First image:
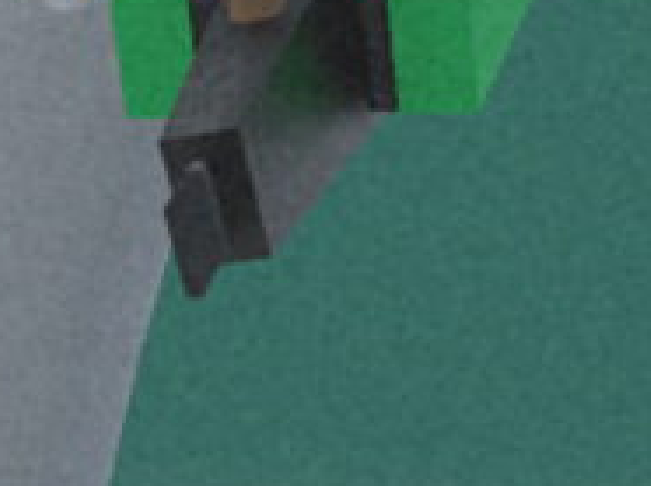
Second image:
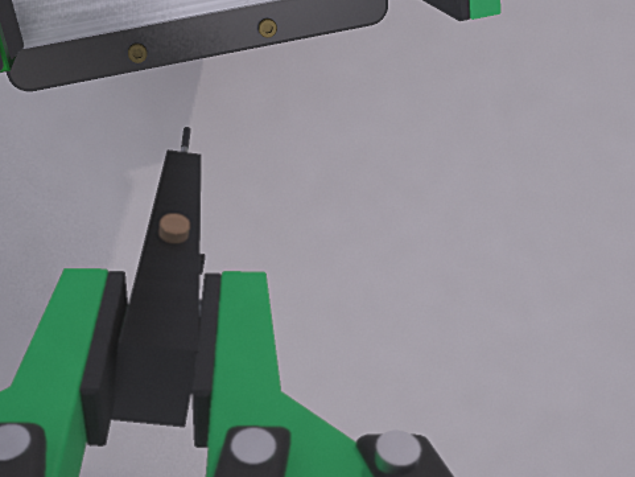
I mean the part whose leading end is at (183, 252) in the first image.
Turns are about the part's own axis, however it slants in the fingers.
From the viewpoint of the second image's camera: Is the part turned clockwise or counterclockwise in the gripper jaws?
Clockwise
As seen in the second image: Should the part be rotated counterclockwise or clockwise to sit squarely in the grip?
Counterclockwise
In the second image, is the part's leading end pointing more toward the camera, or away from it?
Away
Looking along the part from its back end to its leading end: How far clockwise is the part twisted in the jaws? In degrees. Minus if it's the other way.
9
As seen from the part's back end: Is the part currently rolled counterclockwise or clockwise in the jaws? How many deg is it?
9 degrees clockwise
